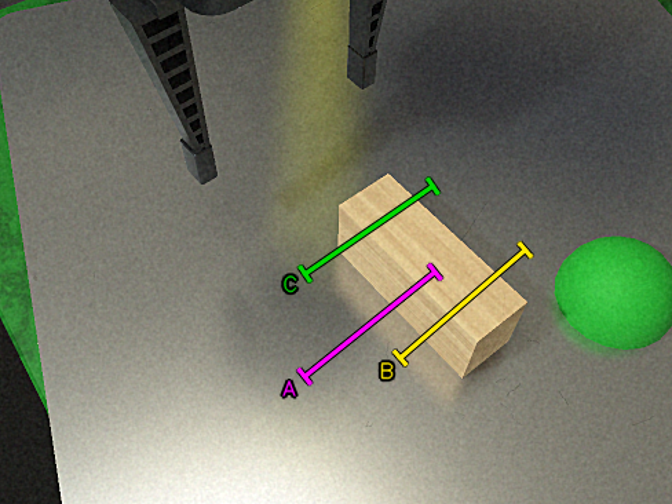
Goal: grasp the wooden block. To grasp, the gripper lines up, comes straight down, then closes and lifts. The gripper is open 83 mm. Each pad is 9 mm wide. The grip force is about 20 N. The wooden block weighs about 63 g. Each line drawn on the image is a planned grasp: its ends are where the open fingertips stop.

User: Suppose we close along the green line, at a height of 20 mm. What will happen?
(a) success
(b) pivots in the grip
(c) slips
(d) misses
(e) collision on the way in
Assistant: a
